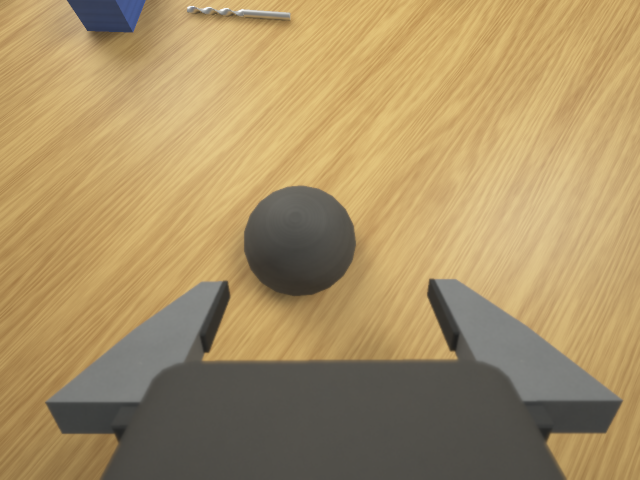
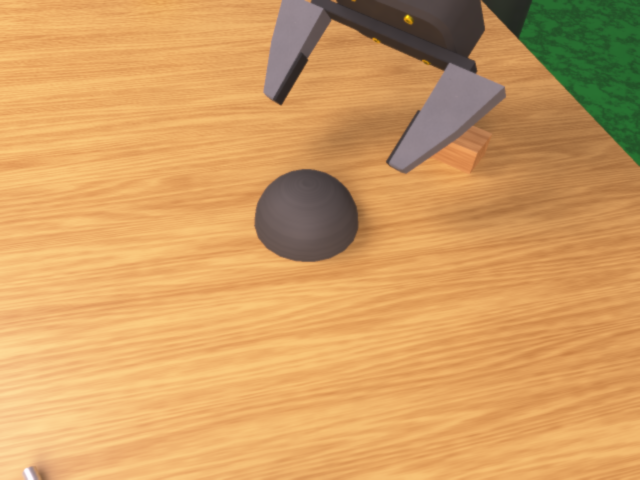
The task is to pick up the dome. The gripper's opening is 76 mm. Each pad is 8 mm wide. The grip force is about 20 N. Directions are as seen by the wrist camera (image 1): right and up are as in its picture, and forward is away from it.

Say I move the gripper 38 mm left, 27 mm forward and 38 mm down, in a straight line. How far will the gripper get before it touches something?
About 49 mm

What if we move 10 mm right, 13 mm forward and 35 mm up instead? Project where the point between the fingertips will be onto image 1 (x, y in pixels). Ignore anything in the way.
(350, 199)

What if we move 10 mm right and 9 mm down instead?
(355, 311)

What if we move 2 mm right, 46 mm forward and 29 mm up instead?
(330, 218)

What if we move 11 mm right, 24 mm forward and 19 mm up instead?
(351, 239)

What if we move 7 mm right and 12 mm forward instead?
(343, 283)
